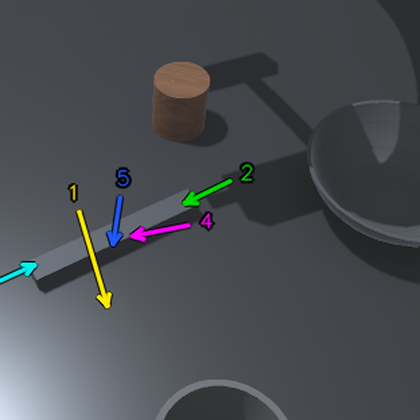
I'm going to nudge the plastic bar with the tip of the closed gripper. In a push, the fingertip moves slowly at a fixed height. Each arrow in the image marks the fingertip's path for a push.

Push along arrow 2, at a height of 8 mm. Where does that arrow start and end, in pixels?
From (230, 181) to (185, 203)

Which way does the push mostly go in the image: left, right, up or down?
left

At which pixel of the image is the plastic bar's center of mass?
(116, 237)

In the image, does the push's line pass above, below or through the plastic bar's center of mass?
Through it

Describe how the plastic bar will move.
It slides along with almost no turn.
